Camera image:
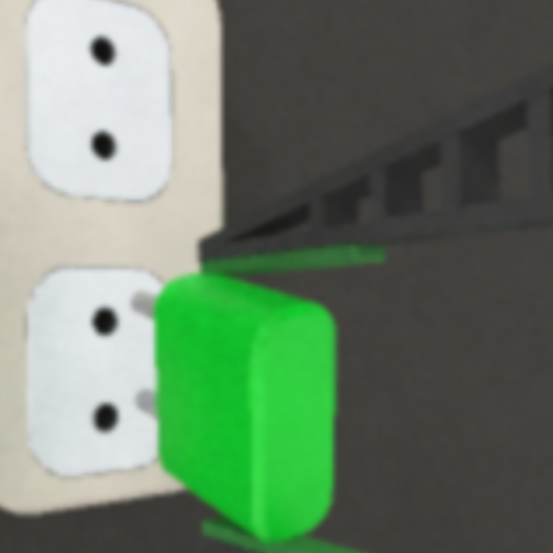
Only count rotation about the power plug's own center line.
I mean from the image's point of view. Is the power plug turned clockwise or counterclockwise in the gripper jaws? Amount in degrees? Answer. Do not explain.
10 deg counterclockwise
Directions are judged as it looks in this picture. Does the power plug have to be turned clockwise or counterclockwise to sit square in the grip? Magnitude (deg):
10 deg clockwise
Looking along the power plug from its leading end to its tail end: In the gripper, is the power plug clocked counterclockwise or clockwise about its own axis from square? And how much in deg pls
10 deg clockwise
